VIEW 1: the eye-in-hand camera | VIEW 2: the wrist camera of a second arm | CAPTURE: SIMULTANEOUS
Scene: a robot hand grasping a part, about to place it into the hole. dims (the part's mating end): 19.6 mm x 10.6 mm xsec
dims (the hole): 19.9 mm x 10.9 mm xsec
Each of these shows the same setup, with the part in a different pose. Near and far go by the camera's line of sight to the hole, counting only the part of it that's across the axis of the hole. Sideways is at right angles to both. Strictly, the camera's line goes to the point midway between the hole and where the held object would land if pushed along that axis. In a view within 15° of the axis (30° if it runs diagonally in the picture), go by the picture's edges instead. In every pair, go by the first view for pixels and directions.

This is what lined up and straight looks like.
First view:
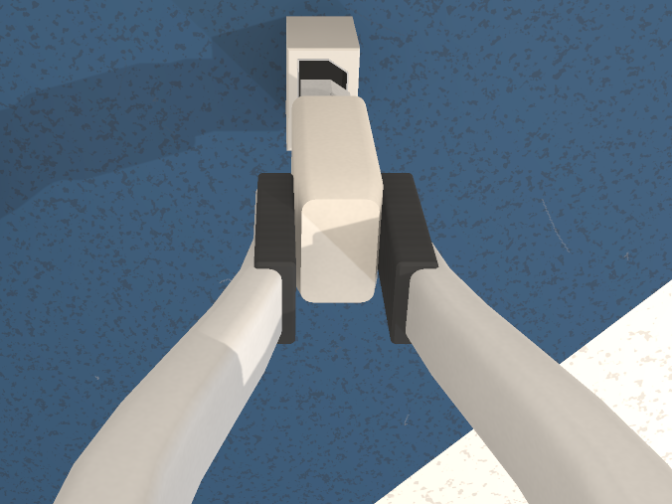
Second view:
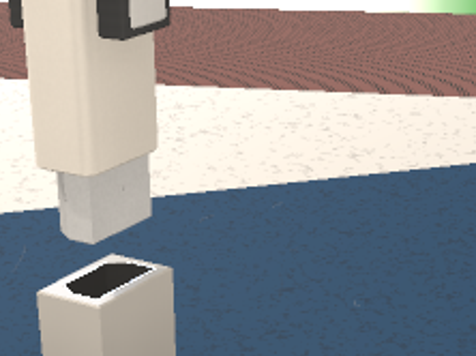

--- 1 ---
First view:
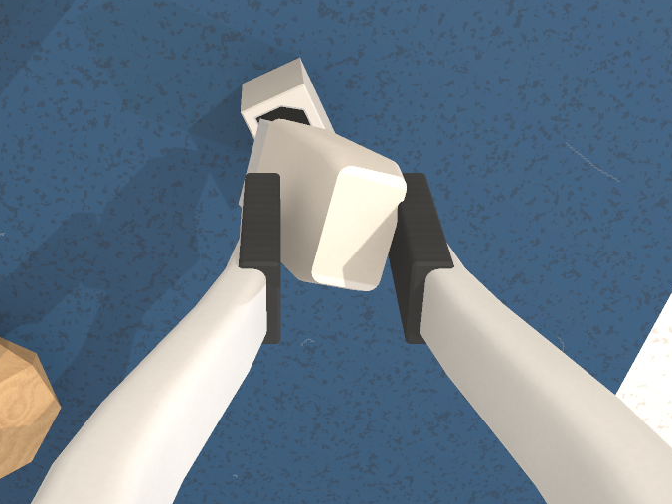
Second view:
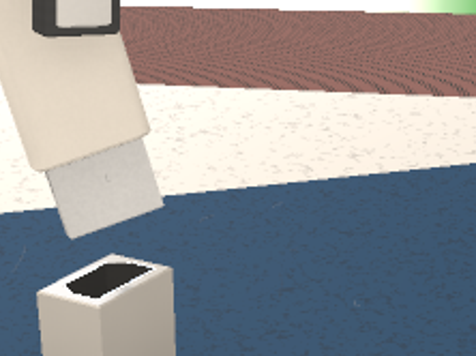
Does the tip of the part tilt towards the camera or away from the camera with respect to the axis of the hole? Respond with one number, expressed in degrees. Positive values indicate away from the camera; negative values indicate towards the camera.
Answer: 9.0

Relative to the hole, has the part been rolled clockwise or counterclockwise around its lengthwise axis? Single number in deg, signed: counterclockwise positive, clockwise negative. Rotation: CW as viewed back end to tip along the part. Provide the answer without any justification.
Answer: -41.7

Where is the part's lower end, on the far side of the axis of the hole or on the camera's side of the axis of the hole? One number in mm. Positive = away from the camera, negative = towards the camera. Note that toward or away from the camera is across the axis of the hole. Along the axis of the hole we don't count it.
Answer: -0.5

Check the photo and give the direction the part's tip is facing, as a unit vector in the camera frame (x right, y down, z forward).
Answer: [-0.28, -0.25, 0.93]

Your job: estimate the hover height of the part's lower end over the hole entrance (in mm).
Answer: 14.3 mm

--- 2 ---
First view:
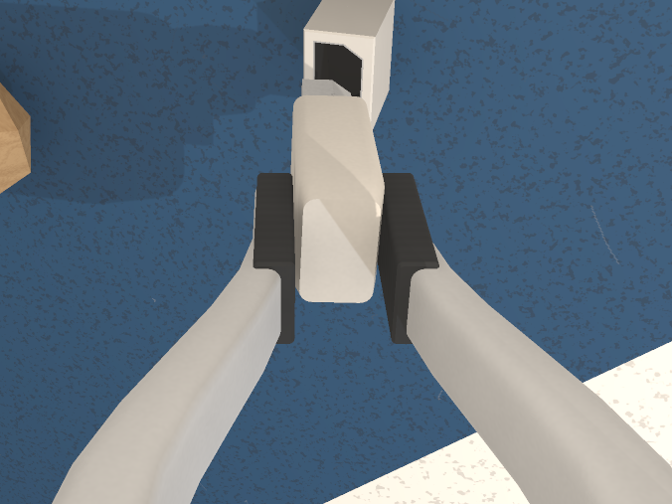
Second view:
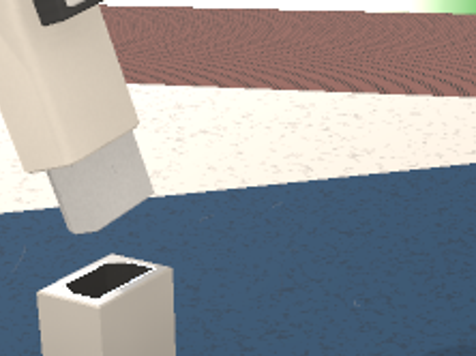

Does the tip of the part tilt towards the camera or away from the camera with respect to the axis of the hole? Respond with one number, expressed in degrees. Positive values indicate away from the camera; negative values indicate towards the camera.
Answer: 12.6

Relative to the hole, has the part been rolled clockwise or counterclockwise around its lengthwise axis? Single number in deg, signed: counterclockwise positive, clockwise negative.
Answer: -1.5

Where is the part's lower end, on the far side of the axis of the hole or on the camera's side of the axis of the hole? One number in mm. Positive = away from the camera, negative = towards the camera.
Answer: 2.1

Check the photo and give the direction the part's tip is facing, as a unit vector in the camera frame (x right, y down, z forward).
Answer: [0.00, -0.50, 0.87]

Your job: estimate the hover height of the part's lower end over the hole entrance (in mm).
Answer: 13.0 mm

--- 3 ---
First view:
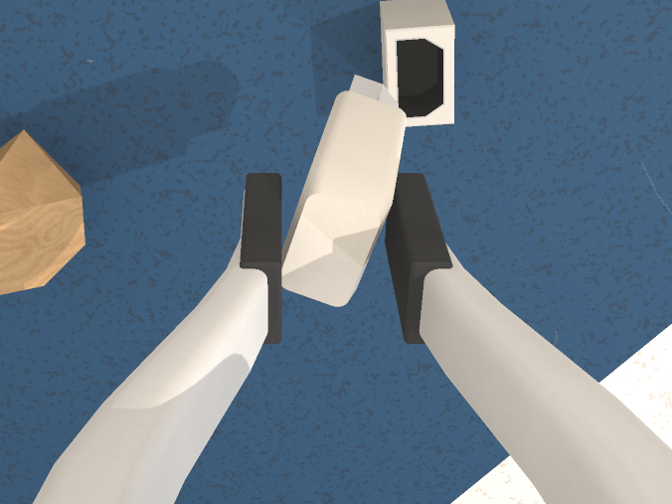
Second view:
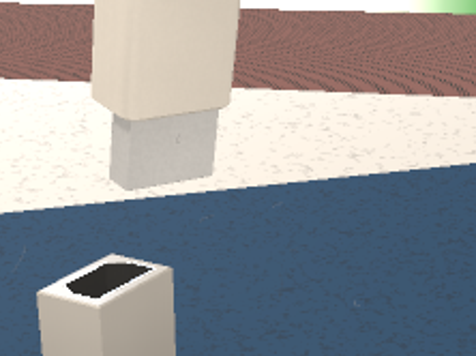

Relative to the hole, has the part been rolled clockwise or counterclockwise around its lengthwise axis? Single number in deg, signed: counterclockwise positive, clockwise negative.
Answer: -21.6

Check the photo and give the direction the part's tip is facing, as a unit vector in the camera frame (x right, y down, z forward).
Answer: [0.19, -0.50, 0.85]

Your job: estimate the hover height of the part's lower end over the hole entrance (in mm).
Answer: 24.5 mm

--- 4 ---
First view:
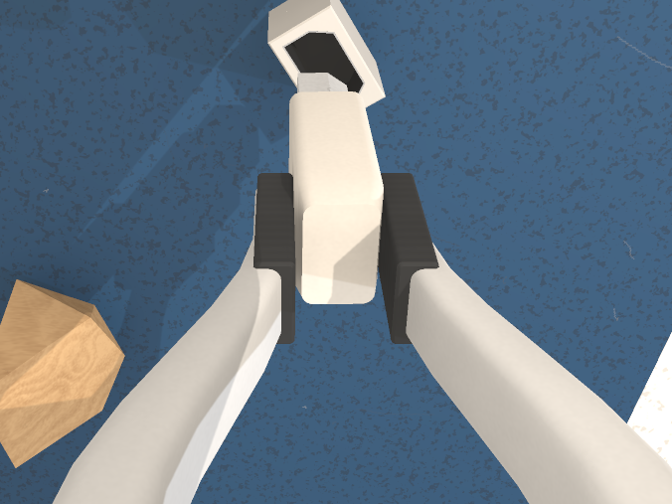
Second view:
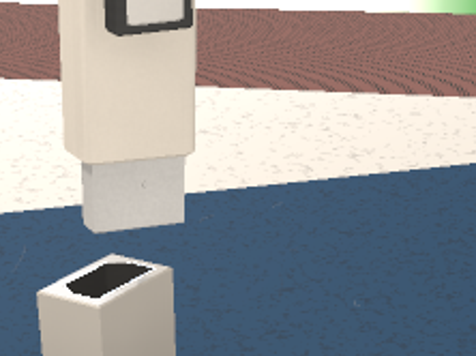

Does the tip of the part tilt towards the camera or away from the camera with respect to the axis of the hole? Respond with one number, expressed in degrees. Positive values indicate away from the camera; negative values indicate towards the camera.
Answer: -2.8

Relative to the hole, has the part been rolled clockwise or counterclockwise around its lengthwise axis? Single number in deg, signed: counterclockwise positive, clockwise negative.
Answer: -31.8

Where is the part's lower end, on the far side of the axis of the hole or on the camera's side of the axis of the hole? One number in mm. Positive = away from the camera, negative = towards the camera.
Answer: 5.1

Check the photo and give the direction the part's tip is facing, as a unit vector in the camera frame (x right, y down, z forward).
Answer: [-0.02, -0.54, 0.84]

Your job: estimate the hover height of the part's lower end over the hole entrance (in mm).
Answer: 12.1 mm

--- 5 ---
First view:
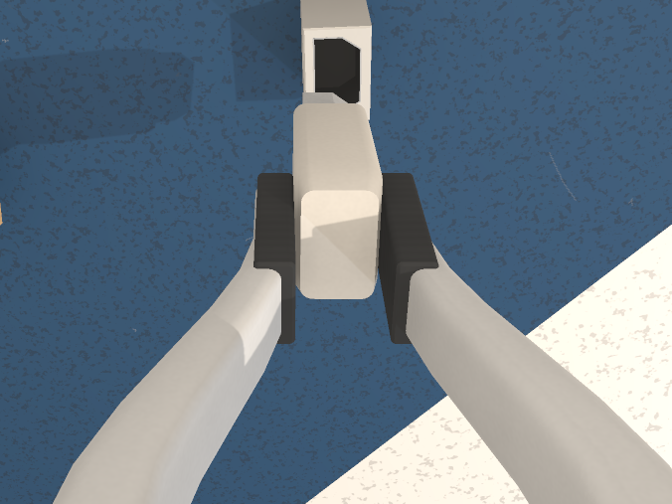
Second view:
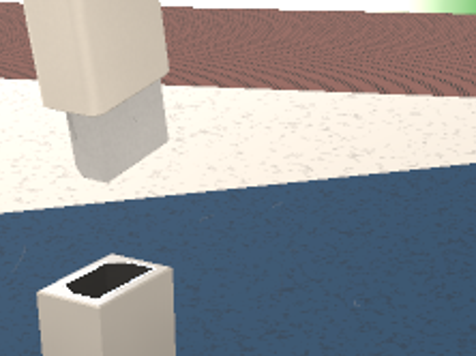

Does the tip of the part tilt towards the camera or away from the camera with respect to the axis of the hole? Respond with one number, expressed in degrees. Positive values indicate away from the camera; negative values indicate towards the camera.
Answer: 10.0

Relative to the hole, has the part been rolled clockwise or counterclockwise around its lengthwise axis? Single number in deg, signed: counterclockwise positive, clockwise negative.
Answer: -2.4

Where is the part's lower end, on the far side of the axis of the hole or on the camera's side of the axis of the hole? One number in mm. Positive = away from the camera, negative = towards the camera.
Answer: 1.1

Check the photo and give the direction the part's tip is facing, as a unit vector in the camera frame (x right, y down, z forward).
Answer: [0.01, -0.43, 0.90]

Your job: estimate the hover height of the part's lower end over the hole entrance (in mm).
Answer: 25.6 mm
